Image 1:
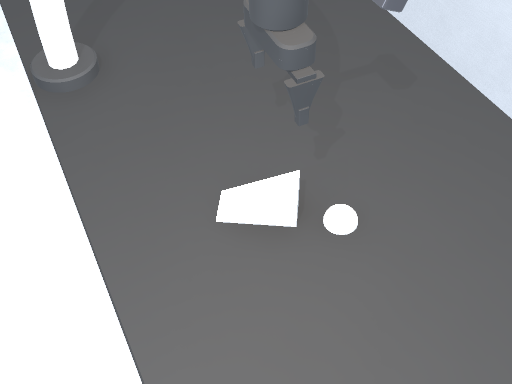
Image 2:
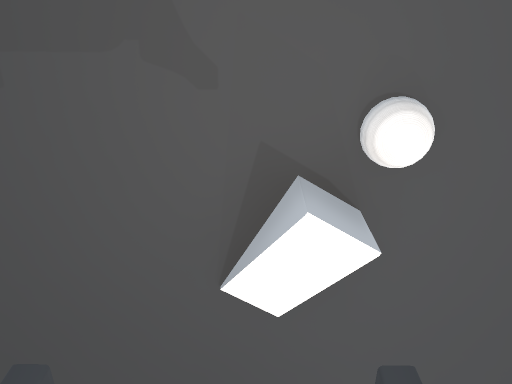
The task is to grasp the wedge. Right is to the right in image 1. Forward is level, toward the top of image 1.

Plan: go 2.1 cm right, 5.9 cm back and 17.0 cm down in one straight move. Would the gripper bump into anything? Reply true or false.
true
